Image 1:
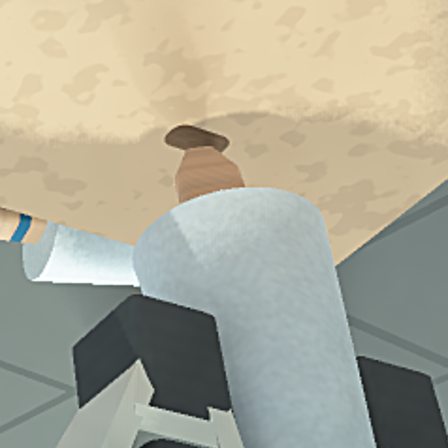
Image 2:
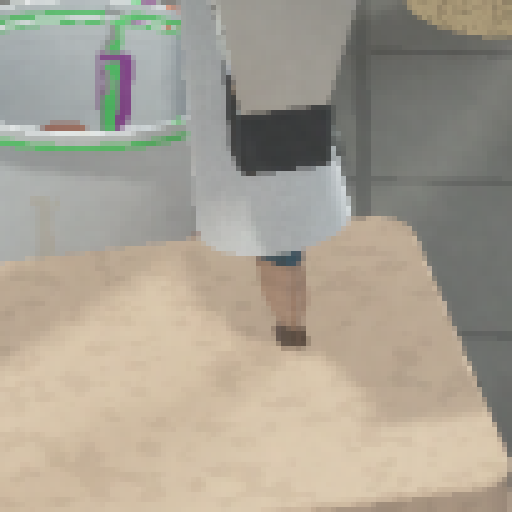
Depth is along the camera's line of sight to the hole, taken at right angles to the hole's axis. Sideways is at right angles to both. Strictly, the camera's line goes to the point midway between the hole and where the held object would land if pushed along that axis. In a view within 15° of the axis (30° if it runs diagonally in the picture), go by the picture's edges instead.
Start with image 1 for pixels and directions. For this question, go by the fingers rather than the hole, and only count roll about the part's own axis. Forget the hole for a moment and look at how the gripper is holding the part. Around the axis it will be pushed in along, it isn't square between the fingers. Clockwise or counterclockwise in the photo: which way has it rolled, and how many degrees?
counterclockwise, 32 degrees
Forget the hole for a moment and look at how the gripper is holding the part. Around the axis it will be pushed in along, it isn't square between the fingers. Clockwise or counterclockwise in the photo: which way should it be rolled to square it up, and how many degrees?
clockwise, 32 degrees
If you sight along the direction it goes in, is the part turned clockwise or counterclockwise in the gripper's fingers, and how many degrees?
Counterclockwise, 32 degrees
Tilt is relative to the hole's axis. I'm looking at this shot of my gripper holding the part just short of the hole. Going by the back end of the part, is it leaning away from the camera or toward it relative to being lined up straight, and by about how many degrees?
Toward the camera, 4°
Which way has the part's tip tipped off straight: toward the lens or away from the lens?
Away from the lens, by 4°.
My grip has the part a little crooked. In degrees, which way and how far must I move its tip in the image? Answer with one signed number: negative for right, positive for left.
-4°
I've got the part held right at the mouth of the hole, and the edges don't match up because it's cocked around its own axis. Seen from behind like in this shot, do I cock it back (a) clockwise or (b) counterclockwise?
a
